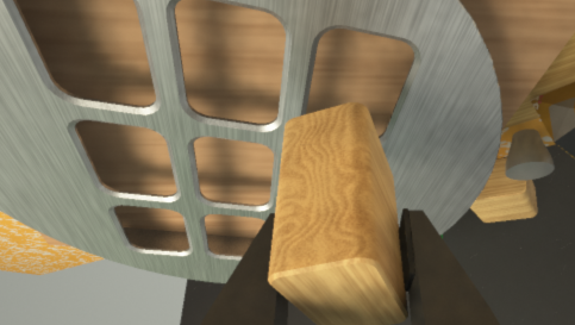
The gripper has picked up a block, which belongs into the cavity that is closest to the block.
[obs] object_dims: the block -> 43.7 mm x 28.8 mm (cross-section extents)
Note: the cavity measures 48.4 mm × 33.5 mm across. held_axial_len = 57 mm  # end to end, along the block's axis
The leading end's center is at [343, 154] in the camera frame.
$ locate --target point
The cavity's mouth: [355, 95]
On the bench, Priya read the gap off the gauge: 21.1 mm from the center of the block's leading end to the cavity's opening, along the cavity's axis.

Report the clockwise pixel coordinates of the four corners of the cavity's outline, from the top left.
[321, 26], [421, 47], [380, 146], [302, 134]

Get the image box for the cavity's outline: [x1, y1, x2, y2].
[302, 26, 421, 146]

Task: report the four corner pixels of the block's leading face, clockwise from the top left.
[283, 121], [362, 99], [393, 181], [329, 196]

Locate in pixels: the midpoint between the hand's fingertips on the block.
[347, 220]

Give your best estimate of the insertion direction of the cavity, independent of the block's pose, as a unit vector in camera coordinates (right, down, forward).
[-0.04, -0.84, 0.54]

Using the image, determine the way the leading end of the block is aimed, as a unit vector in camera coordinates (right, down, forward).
[-0.04, -0.81, 0.58]

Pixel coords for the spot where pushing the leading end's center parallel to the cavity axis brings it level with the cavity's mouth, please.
[342, 113]

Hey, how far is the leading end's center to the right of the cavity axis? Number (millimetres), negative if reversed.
-5.2

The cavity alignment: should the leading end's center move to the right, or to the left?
right

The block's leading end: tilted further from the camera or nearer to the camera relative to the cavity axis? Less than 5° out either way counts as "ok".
ok

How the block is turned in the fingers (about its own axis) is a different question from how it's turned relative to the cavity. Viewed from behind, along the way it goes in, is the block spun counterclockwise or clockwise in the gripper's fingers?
counterclockwise

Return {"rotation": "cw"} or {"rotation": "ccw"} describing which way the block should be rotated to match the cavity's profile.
{"rotation": "cw"}

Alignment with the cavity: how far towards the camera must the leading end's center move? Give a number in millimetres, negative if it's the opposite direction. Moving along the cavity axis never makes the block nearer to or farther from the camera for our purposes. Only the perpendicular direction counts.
8.5

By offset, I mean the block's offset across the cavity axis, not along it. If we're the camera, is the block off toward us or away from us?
away from us

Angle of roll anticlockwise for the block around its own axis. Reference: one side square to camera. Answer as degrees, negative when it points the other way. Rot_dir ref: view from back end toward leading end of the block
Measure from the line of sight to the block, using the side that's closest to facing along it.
19

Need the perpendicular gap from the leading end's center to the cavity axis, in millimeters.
10.0 mm
